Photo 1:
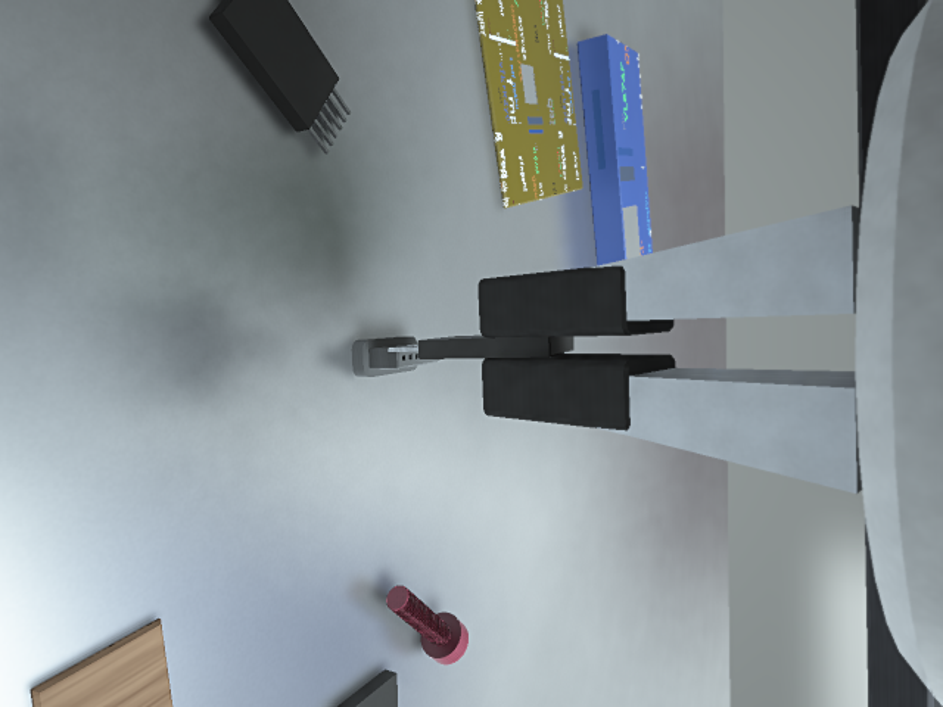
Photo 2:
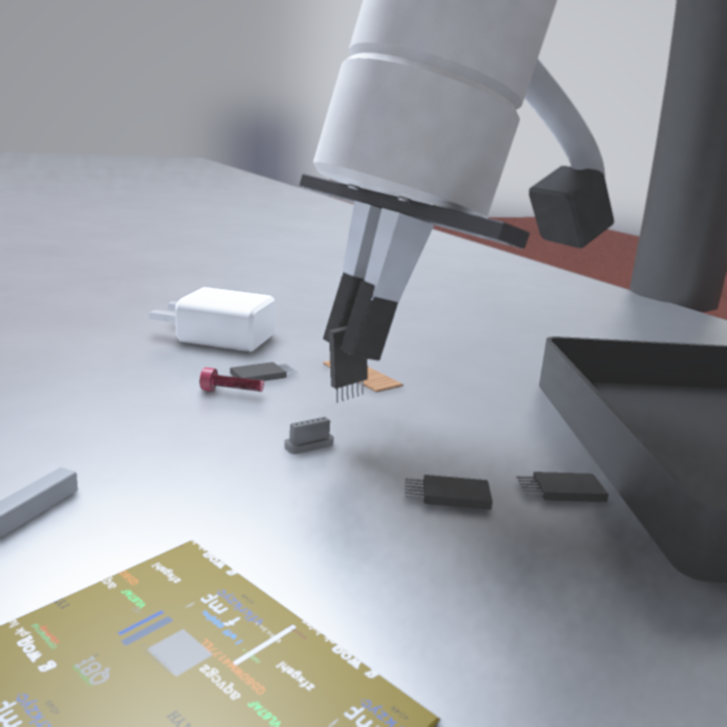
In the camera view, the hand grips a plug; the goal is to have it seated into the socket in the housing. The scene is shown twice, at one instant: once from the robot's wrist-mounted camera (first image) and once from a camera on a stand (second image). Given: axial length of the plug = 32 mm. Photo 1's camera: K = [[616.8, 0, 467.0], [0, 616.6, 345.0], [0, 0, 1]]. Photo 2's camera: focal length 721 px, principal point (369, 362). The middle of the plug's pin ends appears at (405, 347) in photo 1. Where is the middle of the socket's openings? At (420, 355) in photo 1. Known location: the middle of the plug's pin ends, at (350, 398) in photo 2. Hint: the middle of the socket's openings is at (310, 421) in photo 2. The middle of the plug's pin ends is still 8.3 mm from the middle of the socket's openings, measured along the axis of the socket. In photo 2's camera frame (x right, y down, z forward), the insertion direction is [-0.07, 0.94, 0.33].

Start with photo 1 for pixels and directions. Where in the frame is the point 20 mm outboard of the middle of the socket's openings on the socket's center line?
(497, 355)
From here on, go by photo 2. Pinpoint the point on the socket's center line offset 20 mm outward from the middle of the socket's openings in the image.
(312, 376)
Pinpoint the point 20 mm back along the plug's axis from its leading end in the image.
(348, 354)
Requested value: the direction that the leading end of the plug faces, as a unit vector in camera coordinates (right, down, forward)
[0.01, 0.92, 0.40]
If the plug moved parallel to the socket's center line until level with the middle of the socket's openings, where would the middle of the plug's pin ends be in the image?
(348, 416)
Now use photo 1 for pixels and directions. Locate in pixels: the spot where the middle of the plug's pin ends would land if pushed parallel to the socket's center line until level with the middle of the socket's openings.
(372, 348)
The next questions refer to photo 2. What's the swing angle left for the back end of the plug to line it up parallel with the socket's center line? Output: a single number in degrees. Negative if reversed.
-5
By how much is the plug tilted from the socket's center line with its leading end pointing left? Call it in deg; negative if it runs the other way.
-5
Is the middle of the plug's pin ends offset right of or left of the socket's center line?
Right
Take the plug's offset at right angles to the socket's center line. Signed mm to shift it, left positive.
16 mm
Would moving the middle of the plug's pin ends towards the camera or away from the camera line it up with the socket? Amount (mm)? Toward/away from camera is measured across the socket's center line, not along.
Towards, 7 mm
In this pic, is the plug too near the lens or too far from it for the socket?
Too far
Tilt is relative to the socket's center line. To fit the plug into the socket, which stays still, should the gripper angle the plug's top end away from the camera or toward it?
Angle the top end 4 degrees away from the camera.
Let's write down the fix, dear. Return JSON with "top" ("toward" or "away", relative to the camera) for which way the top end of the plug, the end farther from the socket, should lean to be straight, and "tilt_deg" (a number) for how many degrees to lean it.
{"top": "away", "tilt_deg": 4}
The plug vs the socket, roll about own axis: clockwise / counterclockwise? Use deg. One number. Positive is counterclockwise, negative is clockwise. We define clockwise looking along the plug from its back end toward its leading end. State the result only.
0
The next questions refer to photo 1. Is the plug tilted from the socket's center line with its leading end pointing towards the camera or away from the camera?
Towards
